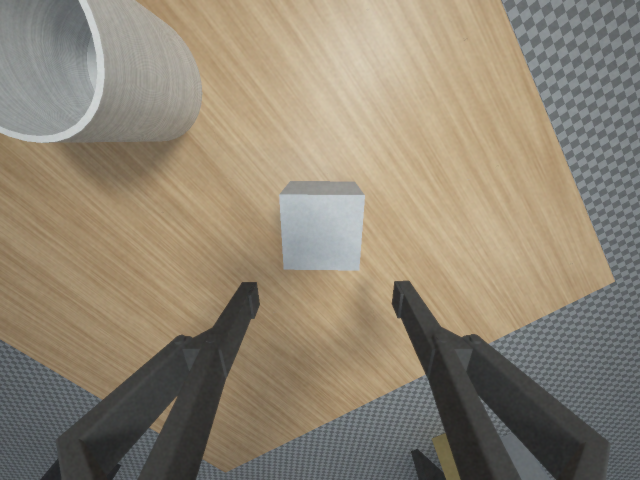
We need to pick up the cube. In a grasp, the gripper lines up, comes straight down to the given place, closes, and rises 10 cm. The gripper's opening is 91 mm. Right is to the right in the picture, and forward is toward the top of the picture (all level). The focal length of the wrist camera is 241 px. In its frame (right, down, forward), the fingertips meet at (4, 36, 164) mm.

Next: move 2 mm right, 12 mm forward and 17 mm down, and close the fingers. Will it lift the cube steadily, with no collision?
No.

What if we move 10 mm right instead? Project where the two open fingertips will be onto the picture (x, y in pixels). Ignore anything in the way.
(272, 293) and (406, 292)

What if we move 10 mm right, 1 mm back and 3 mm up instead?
(272, 297) and (408, 296)

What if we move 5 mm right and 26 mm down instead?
(273, 273) and (390, 273)

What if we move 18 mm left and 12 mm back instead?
(234, 307) and (364, 307)
